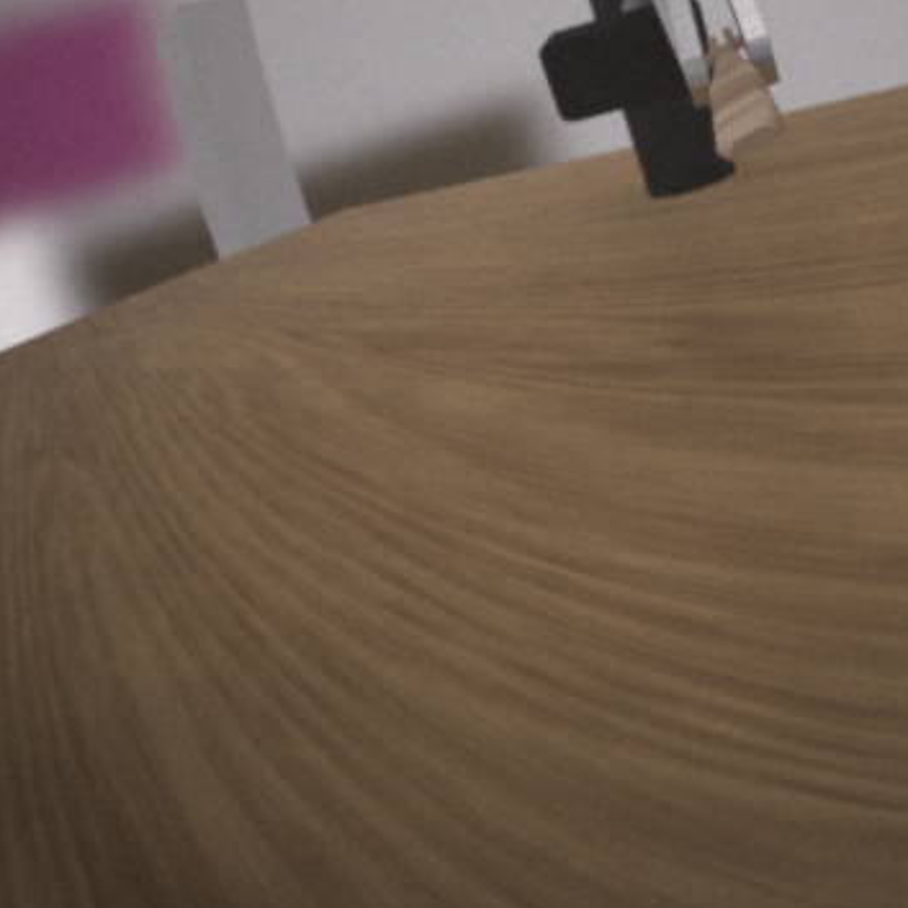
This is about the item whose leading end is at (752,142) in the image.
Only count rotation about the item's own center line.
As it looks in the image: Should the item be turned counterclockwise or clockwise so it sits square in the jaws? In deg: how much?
Clockwise, 15°
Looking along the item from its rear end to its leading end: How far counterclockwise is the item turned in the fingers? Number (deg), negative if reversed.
-15
